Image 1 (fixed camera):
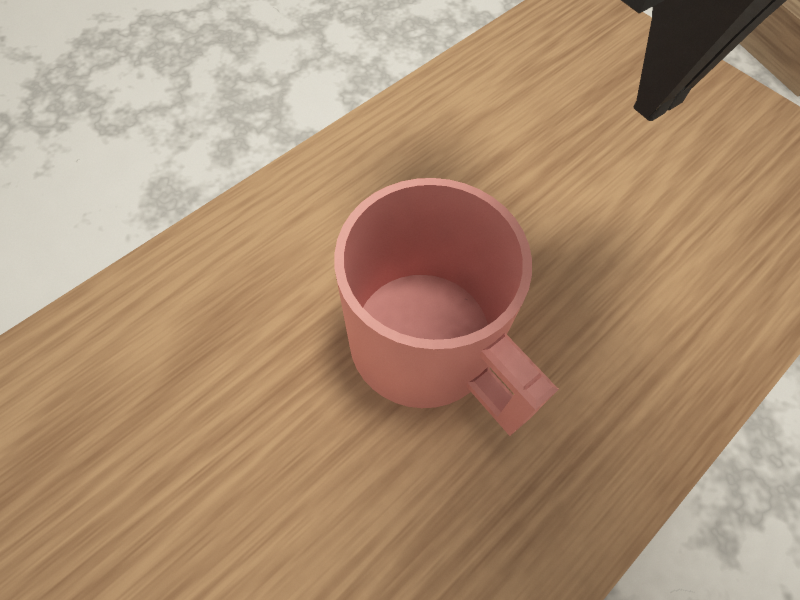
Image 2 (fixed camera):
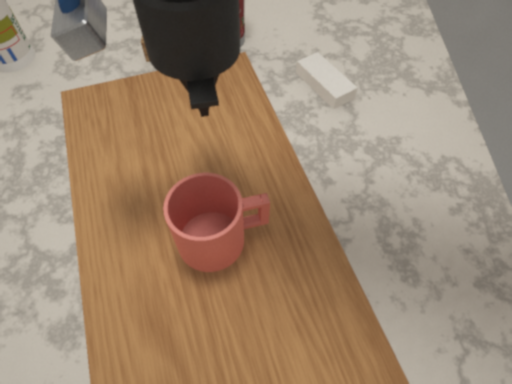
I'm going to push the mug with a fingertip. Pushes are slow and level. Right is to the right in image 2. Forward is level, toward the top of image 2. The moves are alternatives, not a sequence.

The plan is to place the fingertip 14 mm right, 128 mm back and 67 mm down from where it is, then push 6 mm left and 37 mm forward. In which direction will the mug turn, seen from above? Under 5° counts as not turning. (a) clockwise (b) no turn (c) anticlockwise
b

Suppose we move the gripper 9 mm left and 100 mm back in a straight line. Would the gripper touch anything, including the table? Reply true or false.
false

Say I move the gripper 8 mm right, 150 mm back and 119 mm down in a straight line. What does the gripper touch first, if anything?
The mug
